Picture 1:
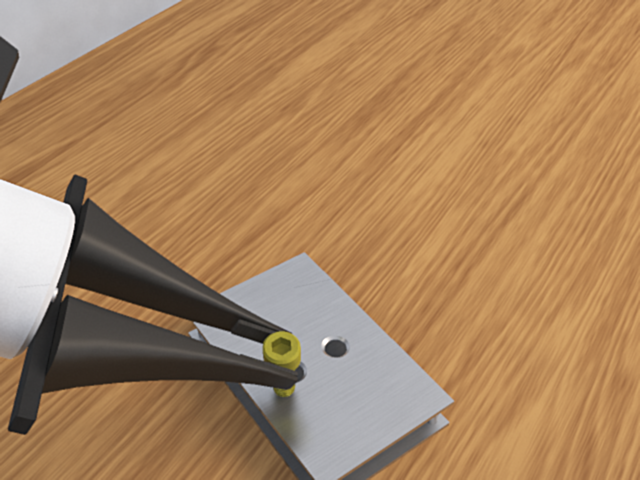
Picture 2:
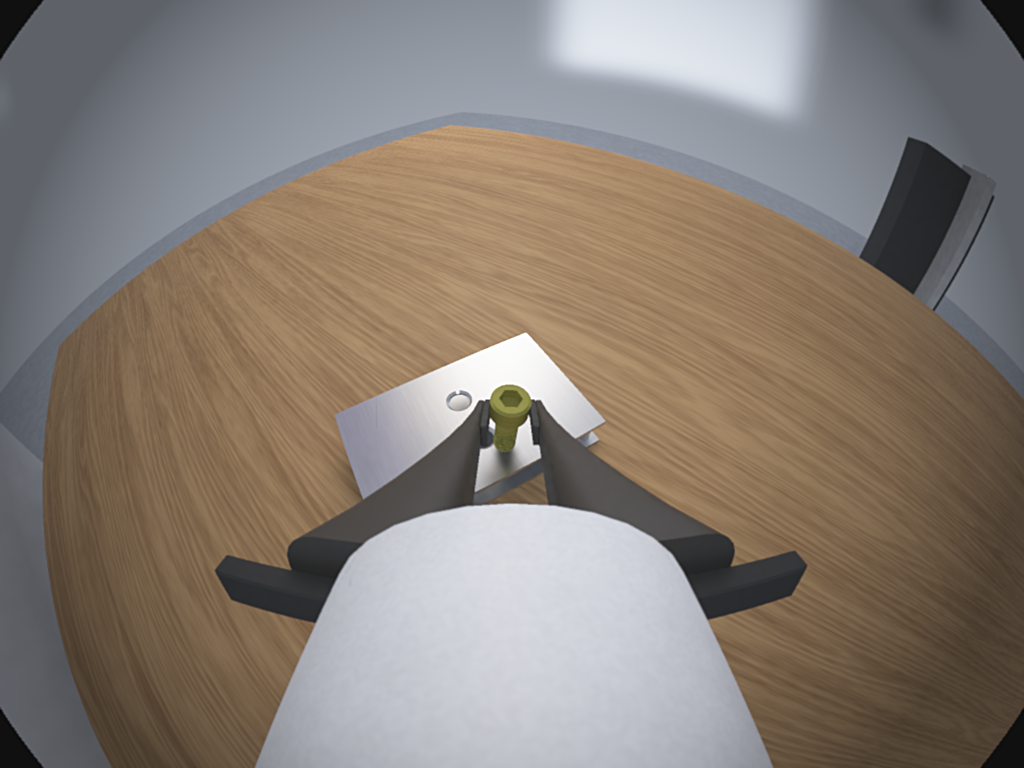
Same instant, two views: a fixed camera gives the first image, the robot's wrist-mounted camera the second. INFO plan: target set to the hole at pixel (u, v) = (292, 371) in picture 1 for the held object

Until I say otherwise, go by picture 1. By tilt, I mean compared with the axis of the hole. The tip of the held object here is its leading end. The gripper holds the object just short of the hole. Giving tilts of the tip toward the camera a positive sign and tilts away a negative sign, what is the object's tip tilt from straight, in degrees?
-5.3°
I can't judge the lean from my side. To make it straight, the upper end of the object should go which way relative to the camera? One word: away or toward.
away
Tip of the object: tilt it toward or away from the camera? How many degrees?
Toward, 5.3°
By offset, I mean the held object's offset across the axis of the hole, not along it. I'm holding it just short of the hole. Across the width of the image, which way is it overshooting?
To the left.
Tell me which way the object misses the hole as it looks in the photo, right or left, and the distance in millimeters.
Left, 3.8 millimeters
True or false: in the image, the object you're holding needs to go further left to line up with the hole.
False
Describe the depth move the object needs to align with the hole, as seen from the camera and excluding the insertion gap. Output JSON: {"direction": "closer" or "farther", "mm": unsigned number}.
{"direction": "farther", "mm": 10.0}
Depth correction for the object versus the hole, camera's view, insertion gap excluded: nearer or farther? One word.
farther
